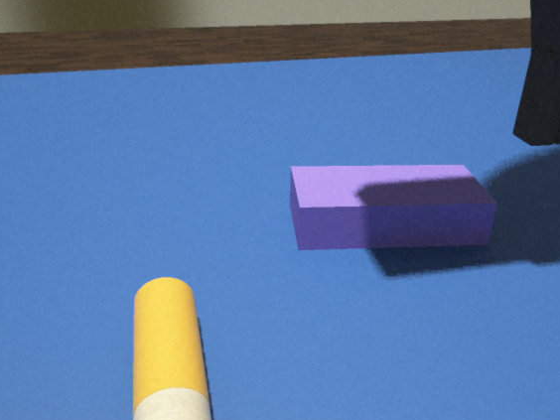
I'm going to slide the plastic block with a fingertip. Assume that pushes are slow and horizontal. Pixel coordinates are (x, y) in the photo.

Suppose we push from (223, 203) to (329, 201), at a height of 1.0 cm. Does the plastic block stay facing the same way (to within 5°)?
Yes.

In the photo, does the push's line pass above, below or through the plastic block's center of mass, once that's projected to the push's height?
Through it

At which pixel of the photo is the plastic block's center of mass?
(386, 204)

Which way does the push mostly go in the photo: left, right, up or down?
right
